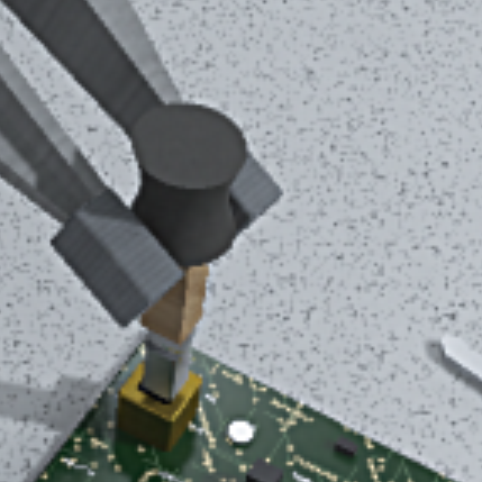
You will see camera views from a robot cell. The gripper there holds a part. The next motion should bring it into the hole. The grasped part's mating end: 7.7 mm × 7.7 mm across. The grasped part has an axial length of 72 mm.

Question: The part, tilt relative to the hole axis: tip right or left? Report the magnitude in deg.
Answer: 1 degree right
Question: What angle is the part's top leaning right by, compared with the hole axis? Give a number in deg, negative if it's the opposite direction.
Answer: -1
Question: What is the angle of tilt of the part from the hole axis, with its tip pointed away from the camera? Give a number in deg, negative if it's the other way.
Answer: 2
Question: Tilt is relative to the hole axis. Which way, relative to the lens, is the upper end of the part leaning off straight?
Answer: Toward the lens
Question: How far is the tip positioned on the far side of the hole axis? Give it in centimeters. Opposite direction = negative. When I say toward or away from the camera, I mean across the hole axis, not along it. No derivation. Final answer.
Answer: -0.12
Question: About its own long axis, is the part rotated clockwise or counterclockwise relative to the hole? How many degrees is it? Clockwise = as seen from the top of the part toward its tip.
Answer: Hard to tell from this view: somewhere between 8 degrees clockwise and 20 degrees counterclockwise. A closer look or another angle would help.
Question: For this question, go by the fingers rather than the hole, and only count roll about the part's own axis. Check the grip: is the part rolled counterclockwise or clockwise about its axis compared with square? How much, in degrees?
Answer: Can't tell exactly from this view: probably between 9 degrees clockwise and 19 degrees counterclockwise. A closer look or another angle would help.
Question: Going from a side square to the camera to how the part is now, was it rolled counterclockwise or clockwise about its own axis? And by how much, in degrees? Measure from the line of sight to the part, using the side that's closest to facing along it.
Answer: Can't tell exactly from this view: probably between 34 degrees clockwise and 6 degrees clockwise. I'd look again from closer, or from another side.
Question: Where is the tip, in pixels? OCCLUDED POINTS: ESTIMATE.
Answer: (164, 381)
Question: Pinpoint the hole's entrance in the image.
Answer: (160, 384)
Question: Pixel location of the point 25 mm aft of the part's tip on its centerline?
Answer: (172, 309)
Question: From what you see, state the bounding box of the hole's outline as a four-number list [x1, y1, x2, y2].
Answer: [134, 363, 186, 406]
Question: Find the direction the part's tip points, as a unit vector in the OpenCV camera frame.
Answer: [-0.06, 0.52, 0.85]
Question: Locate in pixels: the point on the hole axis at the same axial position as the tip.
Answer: (161, 376)
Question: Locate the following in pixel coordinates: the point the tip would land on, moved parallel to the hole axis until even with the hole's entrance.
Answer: (163, 389)
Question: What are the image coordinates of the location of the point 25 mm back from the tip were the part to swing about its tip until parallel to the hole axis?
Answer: (174, 306)
